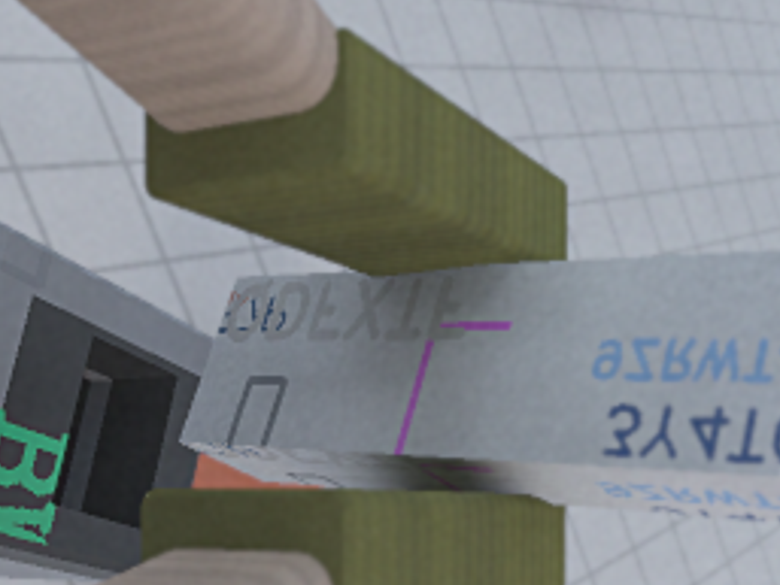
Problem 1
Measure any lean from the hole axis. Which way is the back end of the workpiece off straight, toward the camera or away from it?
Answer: Toward the camera, by 5.7°.

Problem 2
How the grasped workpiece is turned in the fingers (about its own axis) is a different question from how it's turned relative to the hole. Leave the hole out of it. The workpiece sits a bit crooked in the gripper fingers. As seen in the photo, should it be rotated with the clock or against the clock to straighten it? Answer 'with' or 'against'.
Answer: against

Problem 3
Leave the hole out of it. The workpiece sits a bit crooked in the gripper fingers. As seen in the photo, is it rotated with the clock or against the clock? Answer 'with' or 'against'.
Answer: with

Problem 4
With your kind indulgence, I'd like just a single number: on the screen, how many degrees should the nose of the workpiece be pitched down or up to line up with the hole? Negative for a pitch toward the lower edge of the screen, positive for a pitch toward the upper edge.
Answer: -2.9°

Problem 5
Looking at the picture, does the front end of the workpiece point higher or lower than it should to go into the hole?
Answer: higher

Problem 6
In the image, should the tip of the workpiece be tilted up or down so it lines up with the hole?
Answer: down

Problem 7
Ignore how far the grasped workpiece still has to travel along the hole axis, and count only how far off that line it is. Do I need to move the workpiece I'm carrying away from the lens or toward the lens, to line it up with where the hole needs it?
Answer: I need to move it toward the lens.

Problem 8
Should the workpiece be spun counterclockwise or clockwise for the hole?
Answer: Counterclockwise

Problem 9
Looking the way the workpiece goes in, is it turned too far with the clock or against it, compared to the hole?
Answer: With it

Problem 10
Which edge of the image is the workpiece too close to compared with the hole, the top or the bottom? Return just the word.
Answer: top

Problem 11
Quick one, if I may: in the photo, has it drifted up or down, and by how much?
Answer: Up, 4.9 mm
